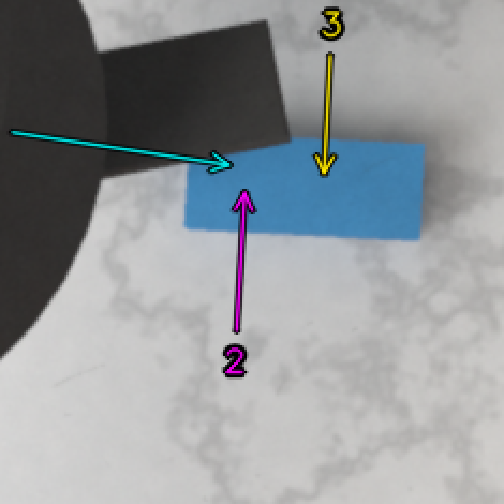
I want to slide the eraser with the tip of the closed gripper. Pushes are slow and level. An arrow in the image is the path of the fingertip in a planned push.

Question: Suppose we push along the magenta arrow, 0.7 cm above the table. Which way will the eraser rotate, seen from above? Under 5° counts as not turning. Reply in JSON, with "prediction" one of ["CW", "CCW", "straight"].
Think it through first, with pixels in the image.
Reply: The push goes from (236, 330) to (244, 193).
In the image, it goes mostly up.
The center of mass is at (305, 187).
The push's line passes left of the center of mass.
Pushing up, left of the center of mass, turns it clockwise.
Answer: {"prediction": "CW"}
